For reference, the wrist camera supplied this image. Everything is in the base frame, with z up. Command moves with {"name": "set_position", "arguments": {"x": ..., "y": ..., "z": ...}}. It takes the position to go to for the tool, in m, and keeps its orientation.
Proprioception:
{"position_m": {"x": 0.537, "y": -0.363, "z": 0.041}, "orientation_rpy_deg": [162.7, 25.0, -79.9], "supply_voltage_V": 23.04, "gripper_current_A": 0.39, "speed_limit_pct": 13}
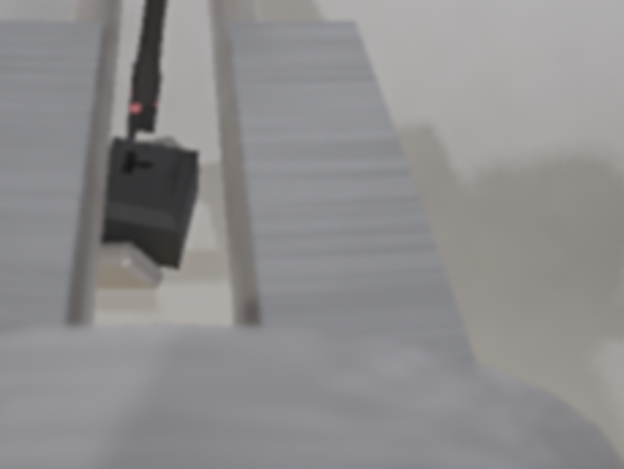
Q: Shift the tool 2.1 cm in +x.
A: {"name": "set_position", "arguments": {"x": 0.558, "y": -0.363, "z": 0.041}}
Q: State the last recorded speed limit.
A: 13%
